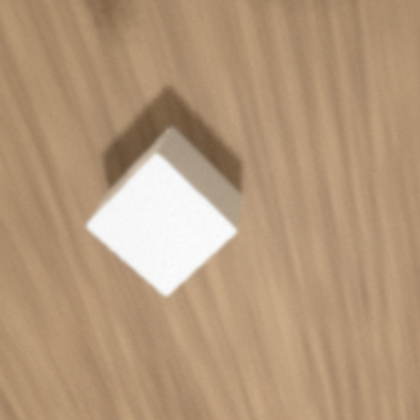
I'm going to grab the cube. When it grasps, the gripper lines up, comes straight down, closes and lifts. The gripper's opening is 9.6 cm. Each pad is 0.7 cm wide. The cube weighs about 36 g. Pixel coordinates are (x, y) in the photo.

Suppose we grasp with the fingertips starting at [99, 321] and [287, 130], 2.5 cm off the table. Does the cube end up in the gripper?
Yes
